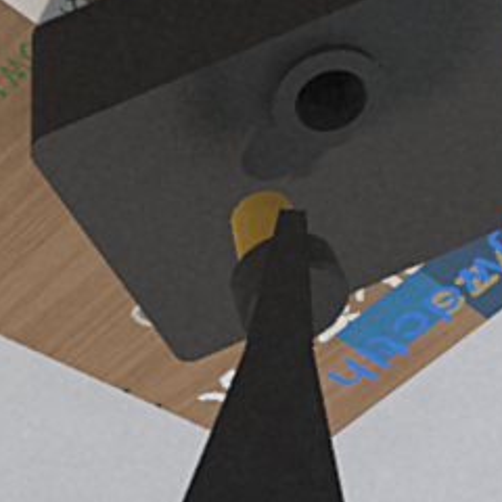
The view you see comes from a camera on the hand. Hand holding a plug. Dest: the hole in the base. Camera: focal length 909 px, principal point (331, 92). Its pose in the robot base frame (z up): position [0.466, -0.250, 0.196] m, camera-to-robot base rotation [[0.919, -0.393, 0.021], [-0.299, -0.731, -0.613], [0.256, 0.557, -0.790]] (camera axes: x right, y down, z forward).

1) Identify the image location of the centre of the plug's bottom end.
(261, 216)

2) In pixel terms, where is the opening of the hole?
(331, 101)

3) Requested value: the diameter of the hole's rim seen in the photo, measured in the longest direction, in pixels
75 px

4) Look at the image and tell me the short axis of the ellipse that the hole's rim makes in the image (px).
59 px

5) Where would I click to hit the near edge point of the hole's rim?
(322, 72)

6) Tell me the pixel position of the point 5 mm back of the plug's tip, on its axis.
(267, 231)

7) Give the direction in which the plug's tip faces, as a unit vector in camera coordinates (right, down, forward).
[-0.30, -0.52, 0.80]

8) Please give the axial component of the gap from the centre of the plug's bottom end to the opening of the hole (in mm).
8.7 mm

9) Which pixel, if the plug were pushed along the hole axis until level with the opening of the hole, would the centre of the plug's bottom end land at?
(253, 189)

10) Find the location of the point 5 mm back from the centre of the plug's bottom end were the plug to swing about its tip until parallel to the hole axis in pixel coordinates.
(266, 232)

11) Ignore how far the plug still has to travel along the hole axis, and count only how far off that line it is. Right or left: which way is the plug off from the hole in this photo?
It's off to the left.

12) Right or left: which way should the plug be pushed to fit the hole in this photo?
It should be pushed to the right.

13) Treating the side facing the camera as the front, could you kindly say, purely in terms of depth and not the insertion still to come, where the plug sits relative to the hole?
Behind it

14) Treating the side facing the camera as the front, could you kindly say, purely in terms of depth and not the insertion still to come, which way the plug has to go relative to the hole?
Toward the front

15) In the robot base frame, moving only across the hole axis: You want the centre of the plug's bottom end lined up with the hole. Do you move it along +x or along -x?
+x

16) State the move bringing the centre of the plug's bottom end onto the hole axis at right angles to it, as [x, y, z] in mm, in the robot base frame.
[22.9, 14.0, 0.0]

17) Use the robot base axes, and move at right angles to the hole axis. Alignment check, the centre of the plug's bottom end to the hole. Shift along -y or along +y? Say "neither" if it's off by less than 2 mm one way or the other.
+y
